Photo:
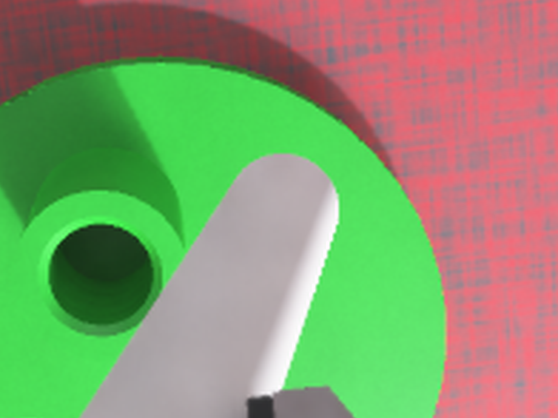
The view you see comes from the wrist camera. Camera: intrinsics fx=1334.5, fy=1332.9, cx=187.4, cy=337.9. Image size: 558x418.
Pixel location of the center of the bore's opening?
[100, 277]

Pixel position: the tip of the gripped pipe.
[283, 208]

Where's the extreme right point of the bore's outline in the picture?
[153, 277]

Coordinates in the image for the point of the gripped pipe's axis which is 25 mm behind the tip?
[255, 265]

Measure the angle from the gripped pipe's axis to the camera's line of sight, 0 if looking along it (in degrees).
17

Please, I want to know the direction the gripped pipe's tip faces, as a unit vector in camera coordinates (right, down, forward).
[0.20, -0.36, 0.91]

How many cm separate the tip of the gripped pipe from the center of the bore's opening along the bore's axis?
0.99 cm

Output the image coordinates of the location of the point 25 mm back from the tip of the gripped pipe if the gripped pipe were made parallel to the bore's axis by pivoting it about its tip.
[303, 253]

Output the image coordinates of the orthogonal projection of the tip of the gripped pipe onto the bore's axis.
[98, 296]

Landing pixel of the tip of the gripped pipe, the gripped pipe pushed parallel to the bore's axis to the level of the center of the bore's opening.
[276, 193]

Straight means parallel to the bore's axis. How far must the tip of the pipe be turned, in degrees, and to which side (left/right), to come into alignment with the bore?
13 degrees, left

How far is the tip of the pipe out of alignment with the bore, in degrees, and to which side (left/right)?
13 degrees, right

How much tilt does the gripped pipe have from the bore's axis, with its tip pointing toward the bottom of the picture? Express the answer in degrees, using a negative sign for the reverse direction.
-4

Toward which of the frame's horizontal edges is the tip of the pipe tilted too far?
Toward the top edge

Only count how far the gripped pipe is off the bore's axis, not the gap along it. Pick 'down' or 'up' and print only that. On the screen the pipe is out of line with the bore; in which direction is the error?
up
